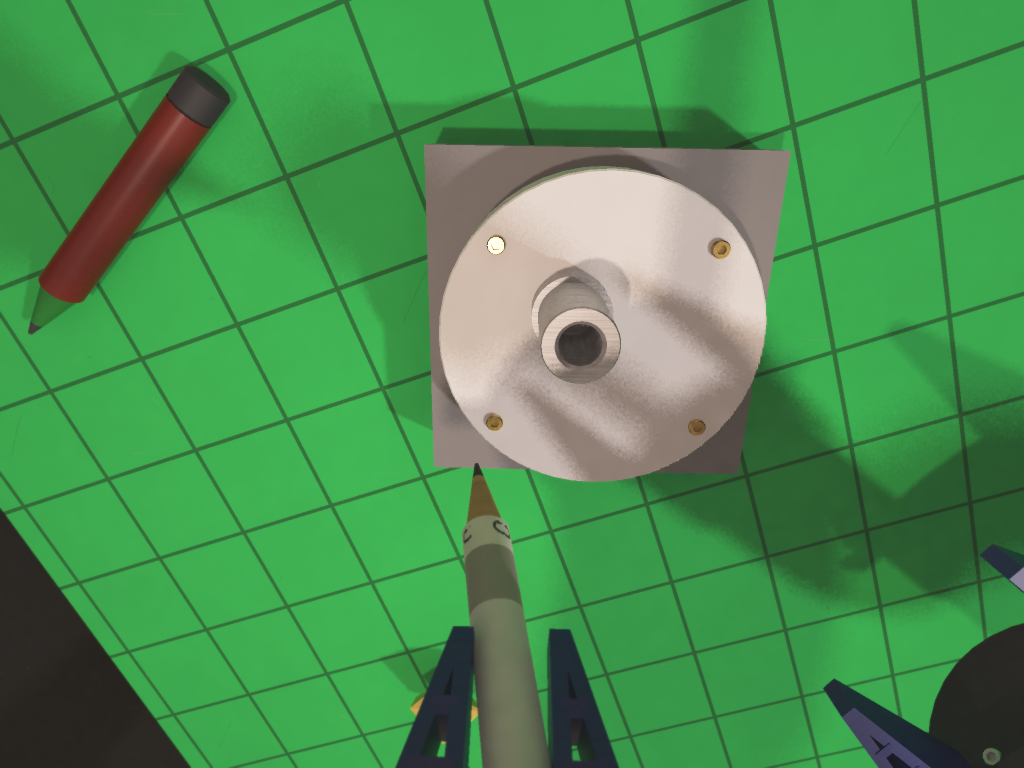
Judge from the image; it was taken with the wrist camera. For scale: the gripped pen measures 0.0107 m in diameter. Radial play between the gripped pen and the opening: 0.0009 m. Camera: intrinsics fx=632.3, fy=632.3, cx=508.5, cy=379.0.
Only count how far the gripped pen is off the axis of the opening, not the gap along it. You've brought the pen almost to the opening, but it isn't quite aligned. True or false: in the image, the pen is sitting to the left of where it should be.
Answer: True

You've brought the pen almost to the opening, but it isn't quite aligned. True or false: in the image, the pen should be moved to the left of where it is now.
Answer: False

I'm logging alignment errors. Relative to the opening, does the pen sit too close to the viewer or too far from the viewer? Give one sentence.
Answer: It sits too far from the viewer.

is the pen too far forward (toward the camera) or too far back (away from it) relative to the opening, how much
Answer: too far back, 23.2 mm

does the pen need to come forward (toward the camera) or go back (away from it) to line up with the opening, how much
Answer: forward, 23.2 mm

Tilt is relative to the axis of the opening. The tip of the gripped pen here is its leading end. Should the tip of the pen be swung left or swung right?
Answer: It should be swung right.

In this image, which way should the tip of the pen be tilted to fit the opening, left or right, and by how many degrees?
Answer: Right, 8.1 degrees

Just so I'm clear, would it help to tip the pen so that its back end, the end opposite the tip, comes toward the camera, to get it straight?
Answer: Yes
